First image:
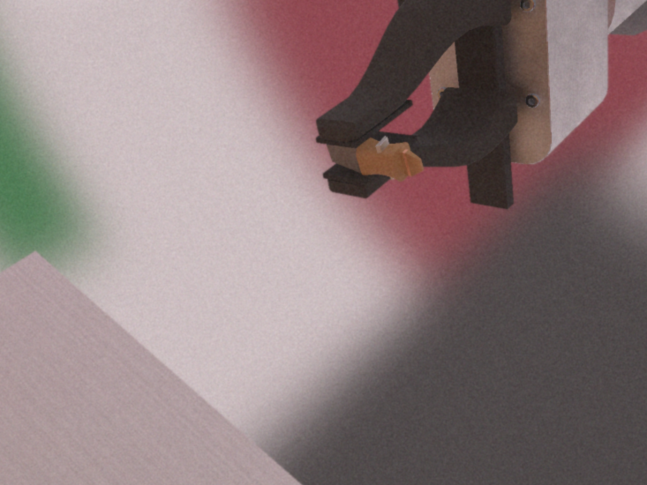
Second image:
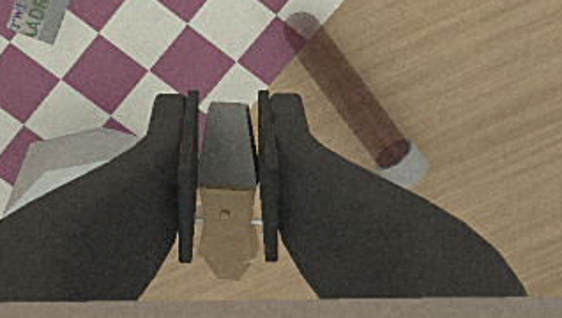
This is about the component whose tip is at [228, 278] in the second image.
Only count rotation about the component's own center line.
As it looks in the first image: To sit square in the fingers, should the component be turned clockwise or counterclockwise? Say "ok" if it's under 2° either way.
clockwise
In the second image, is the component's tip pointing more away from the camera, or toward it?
away
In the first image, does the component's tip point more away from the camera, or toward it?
toward
